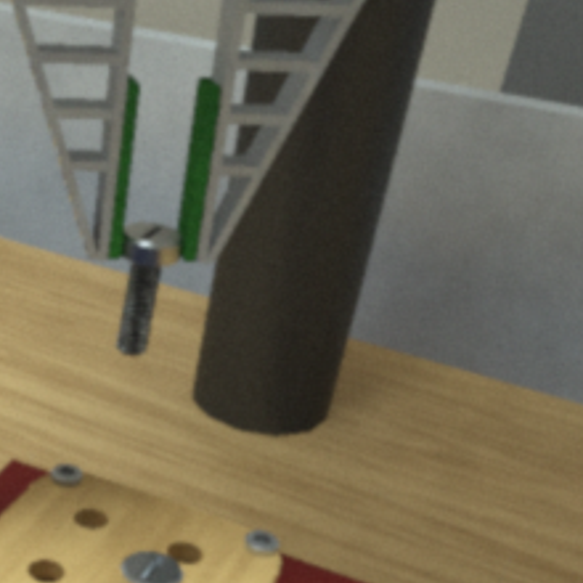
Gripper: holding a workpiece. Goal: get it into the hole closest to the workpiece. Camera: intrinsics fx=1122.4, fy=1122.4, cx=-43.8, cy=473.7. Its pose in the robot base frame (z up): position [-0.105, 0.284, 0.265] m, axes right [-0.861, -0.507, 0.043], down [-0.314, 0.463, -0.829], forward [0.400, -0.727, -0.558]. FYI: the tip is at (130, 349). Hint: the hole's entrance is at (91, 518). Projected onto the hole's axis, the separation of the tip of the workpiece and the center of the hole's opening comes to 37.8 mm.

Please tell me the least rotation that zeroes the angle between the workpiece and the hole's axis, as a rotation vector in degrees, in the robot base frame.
[-1, 2, 0]
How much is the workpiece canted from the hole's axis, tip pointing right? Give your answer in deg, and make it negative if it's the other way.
-2
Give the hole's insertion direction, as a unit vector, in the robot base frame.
[0.00, 0.00, -1.00]
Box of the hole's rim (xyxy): [73, 508, 108, 529]
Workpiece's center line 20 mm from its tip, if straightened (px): (145, 250)
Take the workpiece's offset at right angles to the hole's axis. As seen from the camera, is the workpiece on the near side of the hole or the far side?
far
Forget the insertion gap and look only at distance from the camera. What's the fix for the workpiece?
Move it toward the camera.
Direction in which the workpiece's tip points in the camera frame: [-0.08, 0.83, 0.56]
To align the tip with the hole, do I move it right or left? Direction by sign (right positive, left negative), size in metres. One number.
-0.0031
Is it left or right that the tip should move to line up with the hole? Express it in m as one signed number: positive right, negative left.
-0.0031
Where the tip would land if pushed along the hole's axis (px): (107, 510)
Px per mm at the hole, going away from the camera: 2.8
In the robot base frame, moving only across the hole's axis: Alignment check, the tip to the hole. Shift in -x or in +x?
+x
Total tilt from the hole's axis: 2°
